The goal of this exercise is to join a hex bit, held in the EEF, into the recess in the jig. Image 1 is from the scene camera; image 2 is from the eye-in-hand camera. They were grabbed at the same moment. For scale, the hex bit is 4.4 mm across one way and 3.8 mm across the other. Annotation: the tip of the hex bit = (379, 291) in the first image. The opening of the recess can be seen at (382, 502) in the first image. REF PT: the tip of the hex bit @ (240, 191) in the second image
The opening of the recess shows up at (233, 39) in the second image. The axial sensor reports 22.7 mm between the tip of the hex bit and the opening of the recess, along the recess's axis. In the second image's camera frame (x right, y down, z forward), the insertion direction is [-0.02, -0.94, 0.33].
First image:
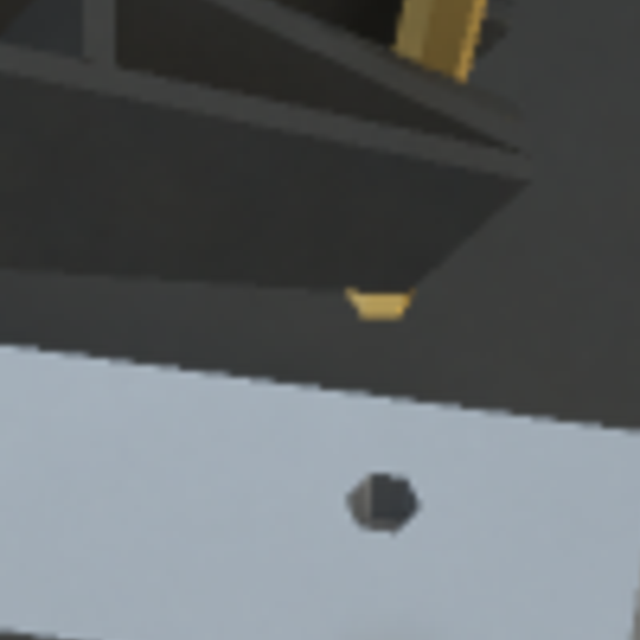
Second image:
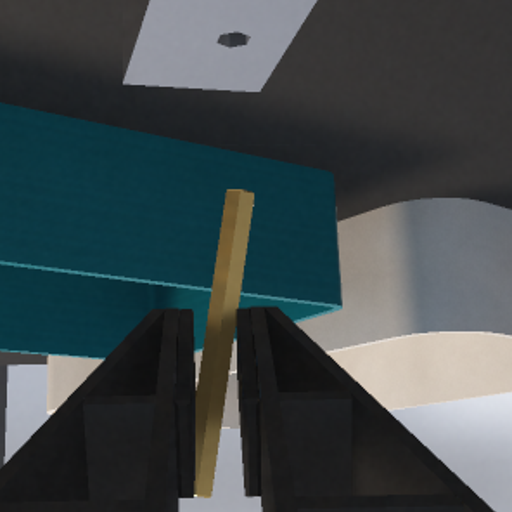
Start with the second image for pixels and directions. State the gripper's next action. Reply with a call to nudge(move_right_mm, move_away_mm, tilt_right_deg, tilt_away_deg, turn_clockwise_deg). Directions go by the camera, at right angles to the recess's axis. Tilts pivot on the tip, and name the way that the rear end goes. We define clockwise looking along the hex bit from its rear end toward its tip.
nudge(-0.2, -0.1, 10, -6, 13)

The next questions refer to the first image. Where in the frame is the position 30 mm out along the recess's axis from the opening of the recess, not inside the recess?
(376, 219)

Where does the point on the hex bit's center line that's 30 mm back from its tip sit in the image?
(436, 38)

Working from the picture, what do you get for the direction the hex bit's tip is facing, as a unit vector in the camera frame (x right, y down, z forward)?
[-0.10, 0.54, 0.84]

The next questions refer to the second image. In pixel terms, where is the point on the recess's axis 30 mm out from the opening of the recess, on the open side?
(241, 244)

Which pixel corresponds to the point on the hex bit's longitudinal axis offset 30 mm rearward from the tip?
(207, 417)

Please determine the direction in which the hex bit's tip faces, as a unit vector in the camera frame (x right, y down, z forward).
[0.15, -0.96, 0.22]

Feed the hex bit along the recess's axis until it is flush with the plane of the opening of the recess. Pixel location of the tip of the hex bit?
(234, 40)

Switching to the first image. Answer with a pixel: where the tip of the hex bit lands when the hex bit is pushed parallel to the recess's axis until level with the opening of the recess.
(384, 500)
